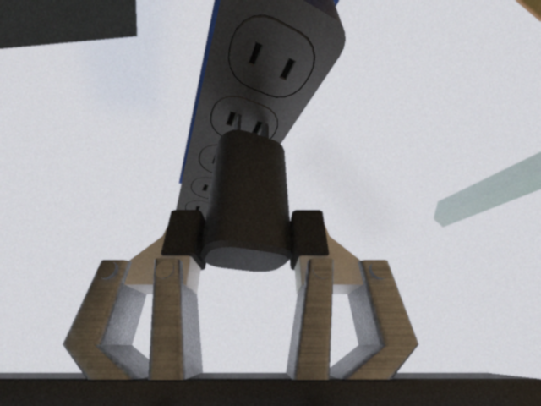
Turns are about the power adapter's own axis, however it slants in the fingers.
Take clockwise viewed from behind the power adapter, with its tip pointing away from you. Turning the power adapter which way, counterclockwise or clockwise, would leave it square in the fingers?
counterclockwise

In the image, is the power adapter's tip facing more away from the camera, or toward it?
away
